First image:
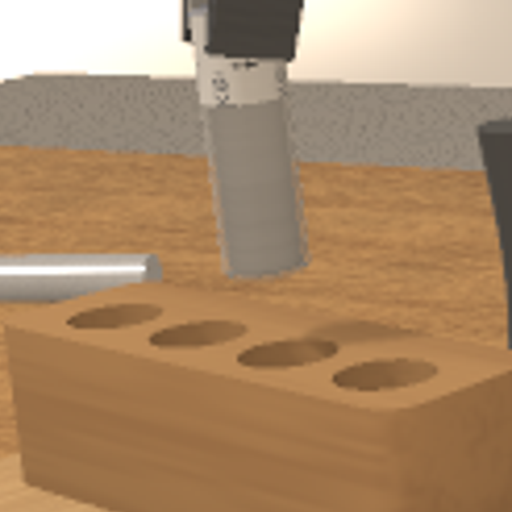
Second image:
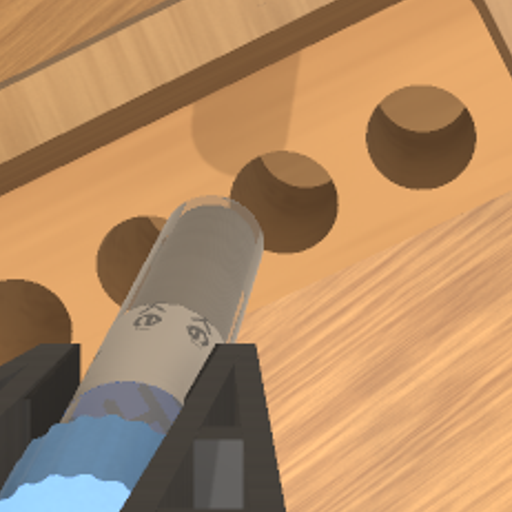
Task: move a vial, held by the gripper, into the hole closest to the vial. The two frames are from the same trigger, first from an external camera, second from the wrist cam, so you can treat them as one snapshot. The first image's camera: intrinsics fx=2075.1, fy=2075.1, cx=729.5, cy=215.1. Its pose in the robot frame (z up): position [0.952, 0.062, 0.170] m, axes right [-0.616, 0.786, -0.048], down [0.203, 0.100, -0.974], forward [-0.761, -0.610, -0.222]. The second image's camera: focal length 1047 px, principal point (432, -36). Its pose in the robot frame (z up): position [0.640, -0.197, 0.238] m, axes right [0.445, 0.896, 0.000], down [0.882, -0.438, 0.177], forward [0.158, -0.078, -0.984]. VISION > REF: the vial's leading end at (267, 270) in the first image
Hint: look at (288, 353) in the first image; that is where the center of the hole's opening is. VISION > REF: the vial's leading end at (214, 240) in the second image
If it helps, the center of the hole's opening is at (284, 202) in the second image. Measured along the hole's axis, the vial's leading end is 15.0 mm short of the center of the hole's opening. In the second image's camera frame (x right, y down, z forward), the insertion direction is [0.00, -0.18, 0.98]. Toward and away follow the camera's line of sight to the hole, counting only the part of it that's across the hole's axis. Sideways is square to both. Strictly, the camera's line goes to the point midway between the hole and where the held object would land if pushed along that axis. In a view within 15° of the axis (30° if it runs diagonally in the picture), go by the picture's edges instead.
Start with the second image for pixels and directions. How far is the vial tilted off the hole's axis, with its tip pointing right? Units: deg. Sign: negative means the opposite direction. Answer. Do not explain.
-1

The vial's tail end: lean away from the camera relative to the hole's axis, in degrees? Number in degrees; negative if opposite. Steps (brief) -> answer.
If it were straight, the vial would be seen about 27° from end-on
It's seen about 28° from end-on
Its tail end leans 28 - 27 = 1° away from the camera, so its tip points towards the camera
Answer: 1

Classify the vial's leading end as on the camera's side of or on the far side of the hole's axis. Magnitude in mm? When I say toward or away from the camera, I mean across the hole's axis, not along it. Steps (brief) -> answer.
The second image: tip at (214, 240), hole at (284, 202)
The first image: tip at (267, 270), hole at (288, 353)
Let g be the gap along the axis, d the offset away from the second image's camera, and s the offset to the right in the second image
s ≈ -8.9 mm
In the second image it looks 9.4 mm out along the axis: 0.41 g + 0.91 d + 0.05 s = 9.4
In the first image it looks 17.0 mm out along the axis: 0.96 g + 0.05 d - 0.27 s = 17.0
Solving: g = 15.0 mm, d = 4.1 mm
Answer: far side, 4.1 mm

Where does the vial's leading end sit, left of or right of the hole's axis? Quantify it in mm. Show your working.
Tip at (214, 240), hole at (284, 202)
Gap along the axis ≈ 15.0 mm
Pushed straight in, it lands at (230, 204)
Its miss has a component of 48.6 px left
Scale that way ≈ 5.43 px/mm
Offset = 48.6 / 5.43 = 9.0 mm
Answer: left, 9.0 mm

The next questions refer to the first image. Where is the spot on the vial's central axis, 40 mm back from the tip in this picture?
(242, 75)

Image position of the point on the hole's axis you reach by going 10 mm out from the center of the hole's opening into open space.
(283, 304)

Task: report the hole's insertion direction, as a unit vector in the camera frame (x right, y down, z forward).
[0.05, 0.97, 0.22]

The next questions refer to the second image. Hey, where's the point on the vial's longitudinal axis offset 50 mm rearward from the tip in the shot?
(137, 426)

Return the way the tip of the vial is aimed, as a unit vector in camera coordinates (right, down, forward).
[-0.01, -0.21, 0.98]

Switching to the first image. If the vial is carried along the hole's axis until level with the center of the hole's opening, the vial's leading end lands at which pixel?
(274, 342)
